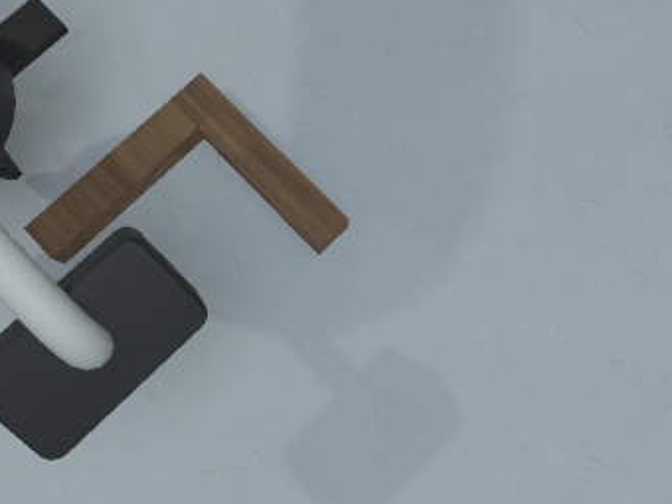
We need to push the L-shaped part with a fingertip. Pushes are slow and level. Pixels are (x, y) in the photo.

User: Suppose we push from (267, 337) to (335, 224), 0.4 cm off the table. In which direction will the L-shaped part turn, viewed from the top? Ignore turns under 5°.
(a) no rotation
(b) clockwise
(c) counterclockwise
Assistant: c
